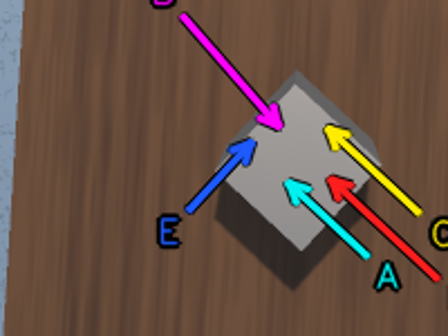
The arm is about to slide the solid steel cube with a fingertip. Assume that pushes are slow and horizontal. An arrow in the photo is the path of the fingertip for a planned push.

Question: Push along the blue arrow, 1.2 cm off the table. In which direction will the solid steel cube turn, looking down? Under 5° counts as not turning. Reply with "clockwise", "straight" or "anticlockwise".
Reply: clockwise
